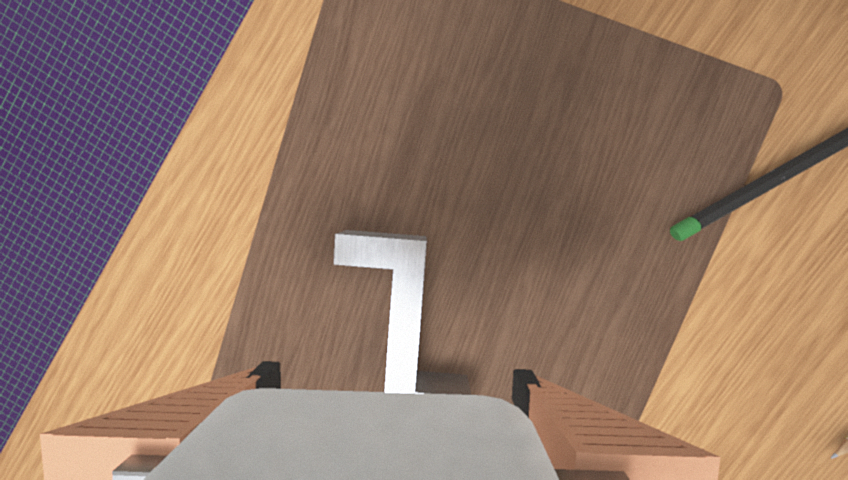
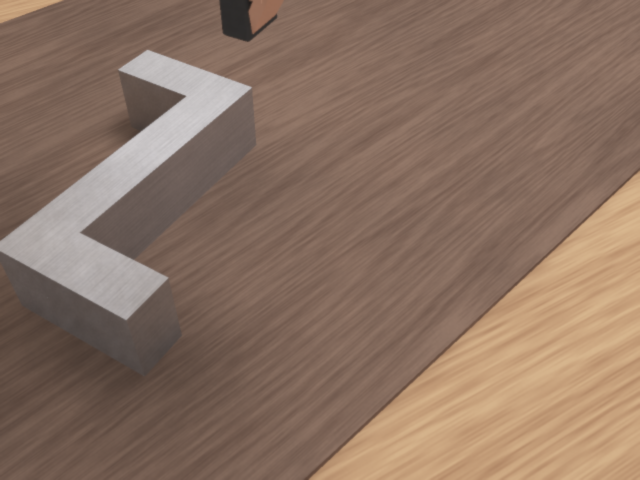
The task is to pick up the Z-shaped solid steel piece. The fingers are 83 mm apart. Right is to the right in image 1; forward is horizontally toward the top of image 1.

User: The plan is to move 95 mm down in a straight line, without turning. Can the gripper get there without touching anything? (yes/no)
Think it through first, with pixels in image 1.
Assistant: Path of the gripper's tip: (396, 380) to (410, 304)
Height above the table: 79 mm to -17 mm
After 79 mm, a finger hits the table at (481, 323).
Answer: no
